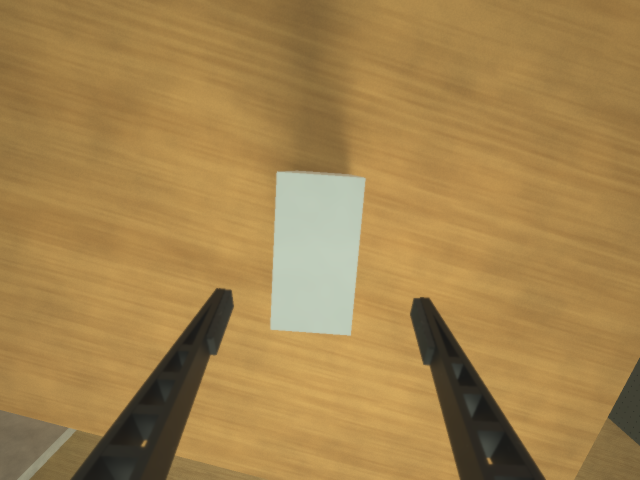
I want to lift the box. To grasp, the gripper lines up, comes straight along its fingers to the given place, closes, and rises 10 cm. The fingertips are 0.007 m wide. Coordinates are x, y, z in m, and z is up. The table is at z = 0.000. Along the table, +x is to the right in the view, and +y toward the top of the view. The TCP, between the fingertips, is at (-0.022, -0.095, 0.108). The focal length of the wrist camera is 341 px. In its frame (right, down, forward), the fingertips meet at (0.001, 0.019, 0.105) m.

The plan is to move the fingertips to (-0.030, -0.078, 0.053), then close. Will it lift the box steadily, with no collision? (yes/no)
yes

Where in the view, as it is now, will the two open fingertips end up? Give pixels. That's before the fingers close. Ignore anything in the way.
(245, 218) and (365, 223)

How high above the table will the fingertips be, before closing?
0.053 m
